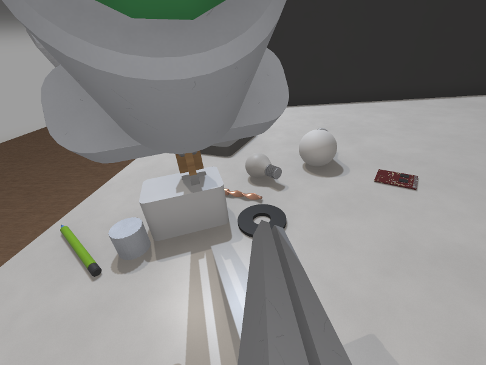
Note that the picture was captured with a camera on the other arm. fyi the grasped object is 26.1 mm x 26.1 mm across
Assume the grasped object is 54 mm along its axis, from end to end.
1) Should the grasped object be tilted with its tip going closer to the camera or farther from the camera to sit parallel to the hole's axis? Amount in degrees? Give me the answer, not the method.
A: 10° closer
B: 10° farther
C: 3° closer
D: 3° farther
B

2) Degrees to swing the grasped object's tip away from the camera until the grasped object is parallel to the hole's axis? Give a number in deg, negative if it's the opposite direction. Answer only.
10

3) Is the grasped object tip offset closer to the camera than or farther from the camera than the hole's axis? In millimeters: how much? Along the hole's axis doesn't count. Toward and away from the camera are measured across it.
Unclear from this view: probably between 9.0 mm closer and 2.0 mm farther. A closer look or another angle would help.

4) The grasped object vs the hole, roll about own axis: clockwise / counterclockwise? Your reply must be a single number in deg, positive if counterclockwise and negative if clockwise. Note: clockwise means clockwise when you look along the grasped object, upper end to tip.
2
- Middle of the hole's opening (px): (194, 178)
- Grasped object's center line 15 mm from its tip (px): (189, 158)
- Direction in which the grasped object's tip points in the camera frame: [0.14, 0.93, 0.34]
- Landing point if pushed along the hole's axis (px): (194, 179)
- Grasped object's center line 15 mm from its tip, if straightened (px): (189, 159)
